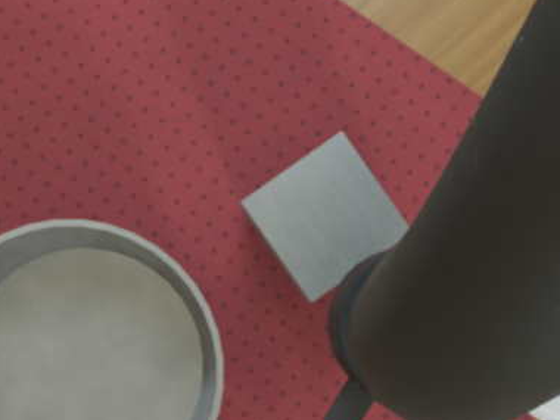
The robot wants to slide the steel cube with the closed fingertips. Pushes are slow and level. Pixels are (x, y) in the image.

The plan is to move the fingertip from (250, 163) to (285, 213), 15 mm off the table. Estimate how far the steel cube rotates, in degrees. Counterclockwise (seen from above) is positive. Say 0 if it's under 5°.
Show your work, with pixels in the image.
In the image, it goes mostly down.
The center of mass is at (323, 220).
The push's line passes left of the center of mass.
Pushing down, left of the center of mass, turns it counterclockwise.
Answer: 24
